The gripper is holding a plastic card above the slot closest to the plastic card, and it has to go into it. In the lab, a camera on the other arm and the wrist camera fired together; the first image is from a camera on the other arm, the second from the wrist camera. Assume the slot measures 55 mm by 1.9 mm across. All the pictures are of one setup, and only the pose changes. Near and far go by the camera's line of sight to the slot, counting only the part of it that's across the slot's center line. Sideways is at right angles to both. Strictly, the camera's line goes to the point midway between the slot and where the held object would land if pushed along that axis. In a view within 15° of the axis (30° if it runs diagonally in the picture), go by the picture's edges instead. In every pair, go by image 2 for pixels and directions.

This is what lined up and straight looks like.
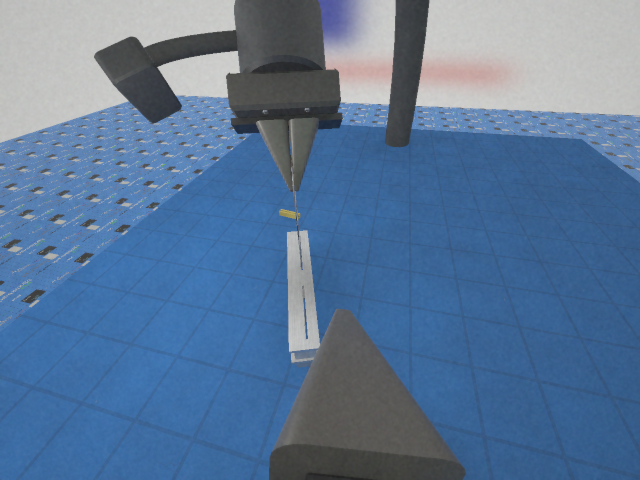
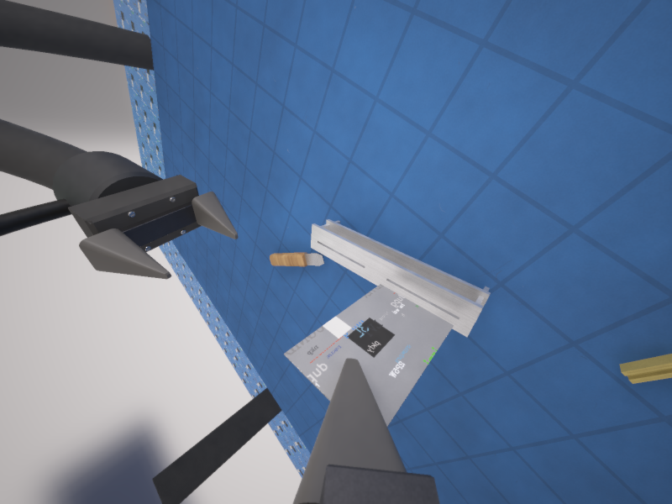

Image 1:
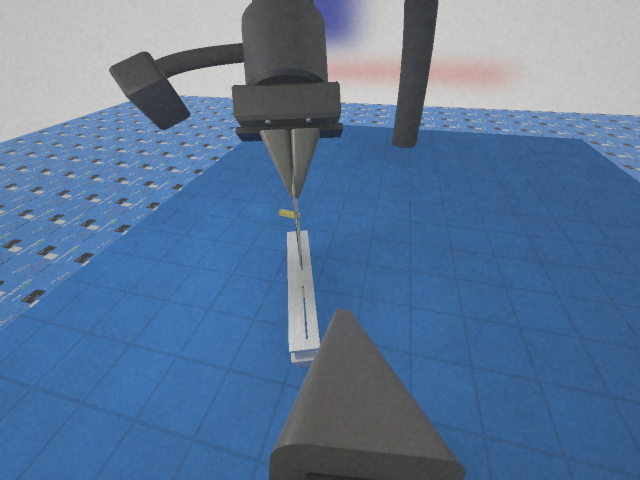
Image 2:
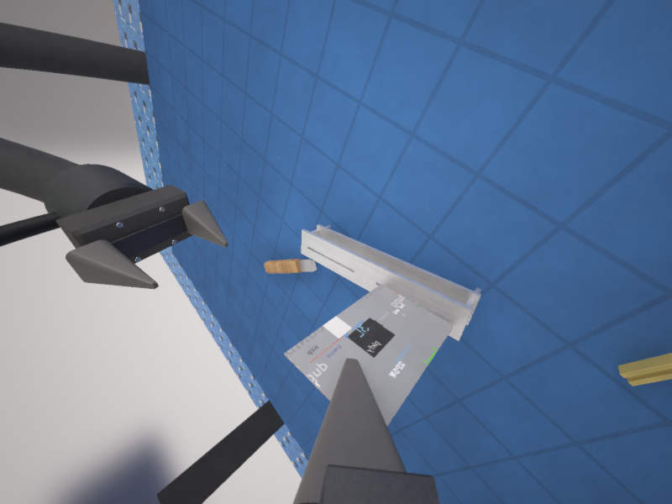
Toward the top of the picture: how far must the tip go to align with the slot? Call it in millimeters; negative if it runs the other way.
3.3
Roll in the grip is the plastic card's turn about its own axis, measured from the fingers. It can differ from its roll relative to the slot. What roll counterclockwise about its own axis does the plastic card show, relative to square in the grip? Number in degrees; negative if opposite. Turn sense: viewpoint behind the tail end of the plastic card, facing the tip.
0.0
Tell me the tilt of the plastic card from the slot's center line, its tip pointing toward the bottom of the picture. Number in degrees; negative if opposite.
0.3
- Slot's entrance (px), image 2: [409, 300]
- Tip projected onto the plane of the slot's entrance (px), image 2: [414, 303]

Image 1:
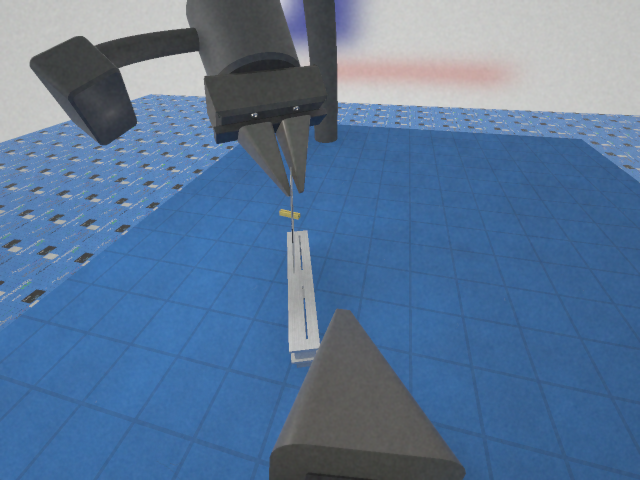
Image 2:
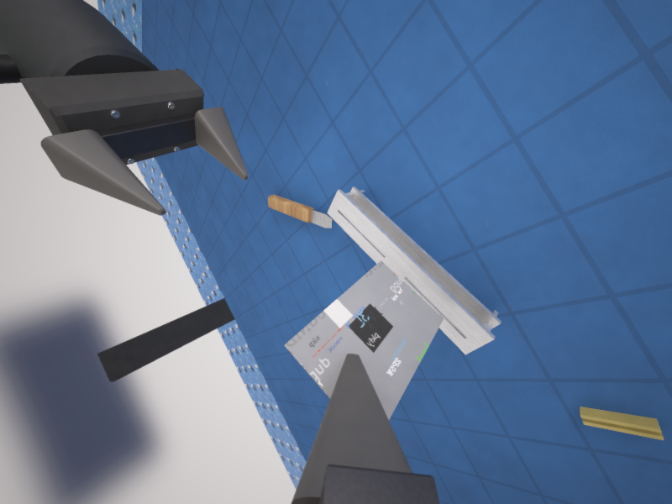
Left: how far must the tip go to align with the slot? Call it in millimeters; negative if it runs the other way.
-18.2
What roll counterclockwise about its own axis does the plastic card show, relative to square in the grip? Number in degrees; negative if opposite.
-23.3
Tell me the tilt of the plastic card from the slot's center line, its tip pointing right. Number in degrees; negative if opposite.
-5.6
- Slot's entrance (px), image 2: [433, 306]
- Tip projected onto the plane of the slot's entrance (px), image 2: [419, 281]

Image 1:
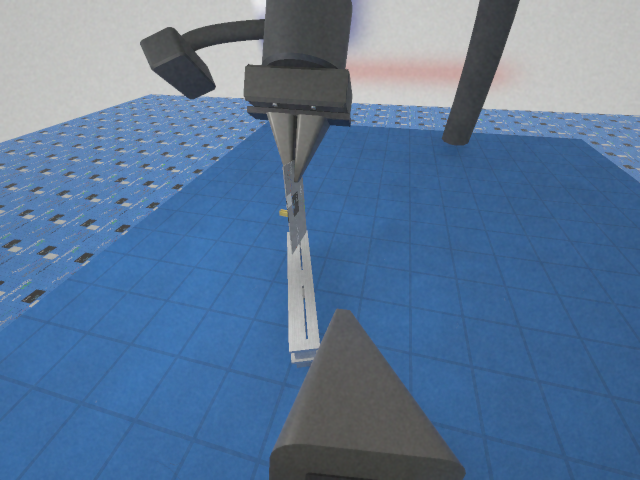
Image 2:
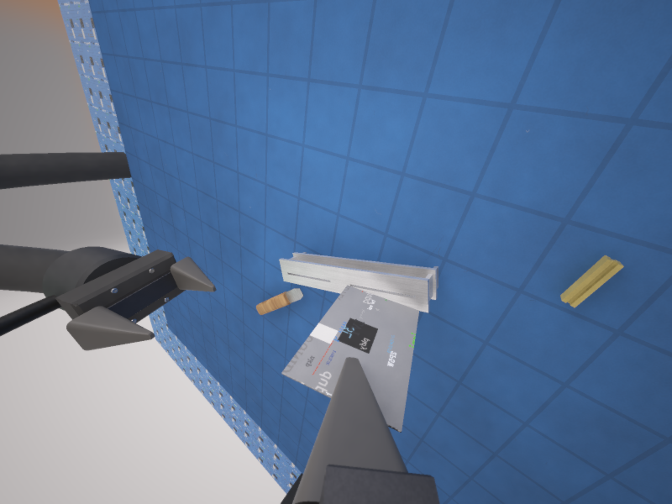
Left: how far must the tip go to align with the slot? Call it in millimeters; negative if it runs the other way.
4.2
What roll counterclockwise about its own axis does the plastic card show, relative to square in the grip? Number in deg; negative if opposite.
-0.9
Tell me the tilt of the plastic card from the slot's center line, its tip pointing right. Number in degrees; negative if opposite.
-10.6
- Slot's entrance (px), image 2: [380, 290]
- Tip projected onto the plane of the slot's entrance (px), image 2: [386, 292]
